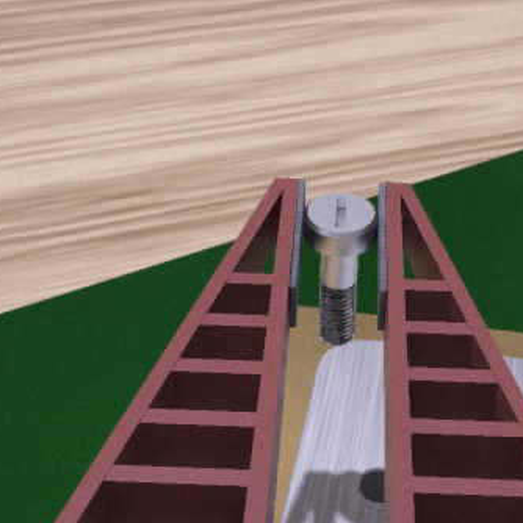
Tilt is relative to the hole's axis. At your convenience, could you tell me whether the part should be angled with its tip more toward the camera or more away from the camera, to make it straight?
Toward
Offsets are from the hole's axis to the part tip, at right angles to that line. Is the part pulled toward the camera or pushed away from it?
pushed
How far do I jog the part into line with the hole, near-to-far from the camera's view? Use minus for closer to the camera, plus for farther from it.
-4.3 mm
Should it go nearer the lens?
Yes
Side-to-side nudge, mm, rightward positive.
9.1 mm
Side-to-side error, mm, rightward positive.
-9.1 mm
